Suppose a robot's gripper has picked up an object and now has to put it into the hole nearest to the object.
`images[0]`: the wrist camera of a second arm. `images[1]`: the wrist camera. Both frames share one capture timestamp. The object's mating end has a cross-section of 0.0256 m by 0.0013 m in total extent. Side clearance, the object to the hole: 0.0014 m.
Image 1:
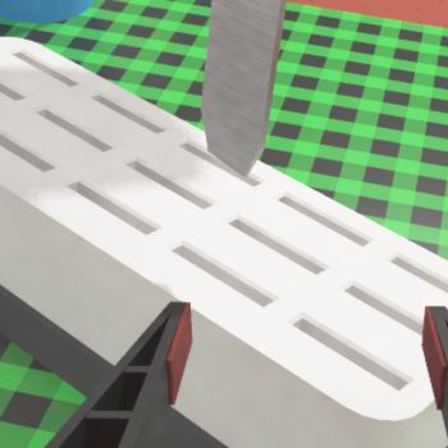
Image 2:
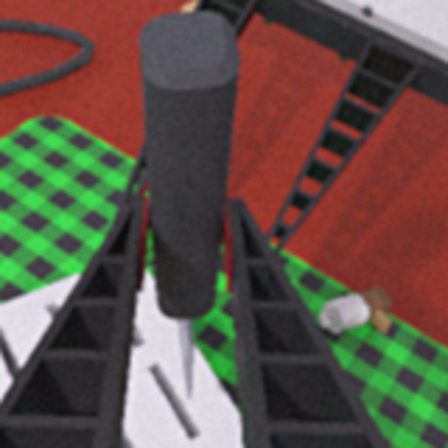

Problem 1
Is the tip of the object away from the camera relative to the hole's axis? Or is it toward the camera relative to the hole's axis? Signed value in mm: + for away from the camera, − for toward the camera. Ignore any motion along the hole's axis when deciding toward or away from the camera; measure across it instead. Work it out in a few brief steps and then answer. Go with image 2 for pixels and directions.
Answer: Image 2: tip at (183, 364), hole at (174, 398)
Image 1: tip at (226, 164), hole at (221, 272)
Let g be the gap along the axis, d the offset away from image 2's camera, and s the offset to the right in image 2
s ≈ 1.7 mm
In image 2 it looks 9.8 mm out along the axis: 0.45 g + 0.89 d - 0.01 s = 9.8
In image 1 it looks 22.7 mm out along the axis: 0.83 g - 0.53 d - 0.18 s = 22.7
Solving: g = 26.3 mm, d = -2.3 mm
So: -2.3
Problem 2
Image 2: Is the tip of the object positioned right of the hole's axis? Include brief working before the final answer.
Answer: Tip at (183, 364), hole at (174, 398)
Gap along the axis ≈ 26.4 mm
Pushed straight in, it lands at (178, 405)
Its miss has a component of 5.4 px right
Scale that way ≈ 3.18 px/mm
Offset = 5.4 / 3.18 = 1.7 mm
So: yes
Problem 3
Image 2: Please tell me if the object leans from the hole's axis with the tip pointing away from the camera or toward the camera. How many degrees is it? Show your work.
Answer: If it were straight, the object would be seen about 29° from end-on
It's seen about 20° from end-on
Its tail end leans 29 - 20 = 9° toward the camera, so its tip points away from the camera
So: away, 9 deg
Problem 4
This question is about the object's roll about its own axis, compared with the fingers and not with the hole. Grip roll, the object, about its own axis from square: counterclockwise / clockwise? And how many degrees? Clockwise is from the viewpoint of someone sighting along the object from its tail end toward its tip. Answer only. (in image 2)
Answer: counterclockwise, 8 deg
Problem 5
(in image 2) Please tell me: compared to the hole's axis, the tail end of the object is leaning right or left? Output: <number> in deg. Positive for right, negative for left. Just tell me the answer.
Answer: -2
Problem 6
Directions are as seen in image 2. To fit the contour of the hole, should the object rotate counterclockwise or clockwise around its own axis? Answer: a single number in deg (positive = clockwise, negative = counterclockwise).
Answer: -22
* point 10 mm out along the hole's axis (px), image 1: (227, 235)
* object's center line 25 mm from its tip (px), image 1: (242, 41)
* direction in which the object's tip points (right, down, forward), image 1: [-0.16, 0.85, 0.50]
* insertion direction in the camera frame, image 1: [-0.17, 0.76, 0.63]
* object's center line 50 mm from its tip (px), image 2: (184, 289)
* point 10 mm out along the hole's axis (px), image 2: (175, 384)
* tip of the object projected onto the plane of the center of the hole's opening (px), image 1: (212, 267)
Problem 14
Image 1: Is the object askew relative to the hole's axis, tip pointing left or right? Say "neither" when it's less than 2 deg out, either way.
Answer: neither
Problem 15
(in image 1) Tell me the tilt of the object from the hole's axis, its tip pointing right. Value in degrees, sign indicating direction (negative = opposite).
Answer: 1
